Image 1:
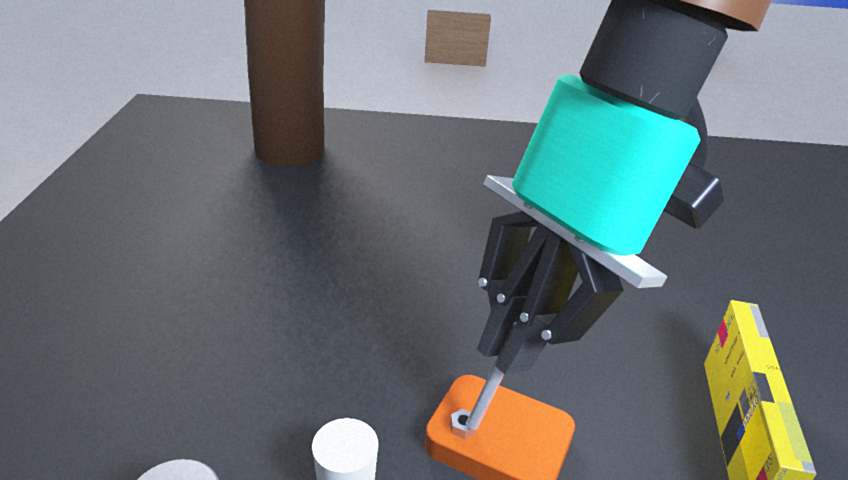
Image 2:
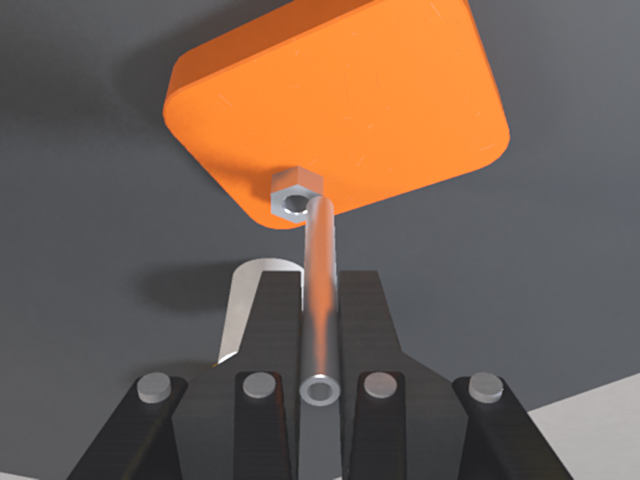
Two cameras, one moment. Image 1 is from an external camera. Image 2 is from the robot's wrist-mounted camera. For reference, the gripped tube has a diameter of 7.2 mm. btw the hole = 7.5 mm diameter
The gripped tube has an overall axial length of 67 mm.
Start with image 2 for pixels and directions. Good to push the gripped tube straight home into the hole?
No. Tilt the gripped tube's tail end 21° away from the camera, pivoting on its tip. Shift the gripped tube 6.2 mm left and 0.6 mm away from the camera. Then push it straight in.
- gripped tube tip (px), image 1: (472, 425)
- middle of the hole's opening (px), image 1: (464, 419)
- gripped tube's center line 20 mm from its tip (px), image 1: (485, 396)
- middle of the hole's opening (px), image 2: (296, 204)
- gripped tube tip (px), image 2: (319, 208)
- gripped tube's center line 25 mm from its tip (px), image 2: (319, 258)
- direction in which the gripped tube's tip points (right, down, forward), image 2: [0.00, -0.51, 0.86]
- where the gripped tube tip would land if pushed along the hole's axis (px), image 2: (320, 203)
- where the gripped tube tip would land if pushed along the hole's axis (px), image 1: (471, 426)
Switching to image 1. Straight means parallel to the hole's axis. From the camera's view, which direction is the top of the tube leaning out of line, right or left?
Right
